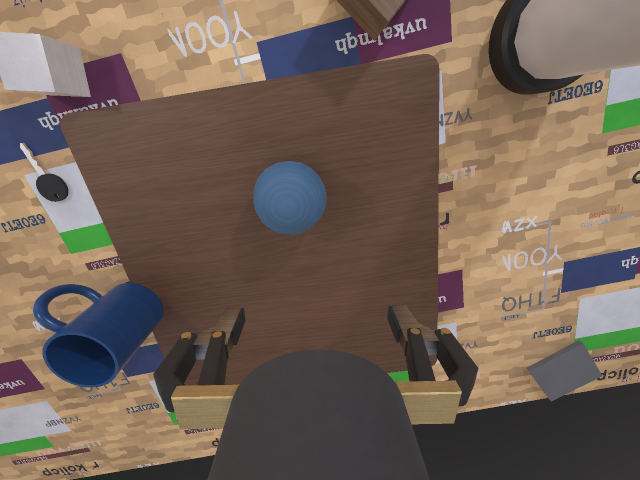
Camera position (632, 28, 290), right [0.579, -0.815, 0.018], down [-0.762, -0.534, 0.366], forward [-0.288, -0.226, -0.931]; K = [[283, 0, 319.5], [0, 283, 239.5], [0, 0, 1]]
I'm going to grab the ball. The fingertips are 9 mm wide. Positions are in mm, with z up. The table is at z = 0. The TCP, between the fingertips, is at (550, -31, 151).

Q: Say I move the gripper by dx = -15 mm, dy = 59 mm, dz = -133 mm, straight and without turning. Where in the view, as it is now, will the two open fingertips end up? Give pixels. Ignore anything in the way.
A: (215, 214) and (300, 213)

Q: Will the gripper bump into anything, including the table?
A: Yes
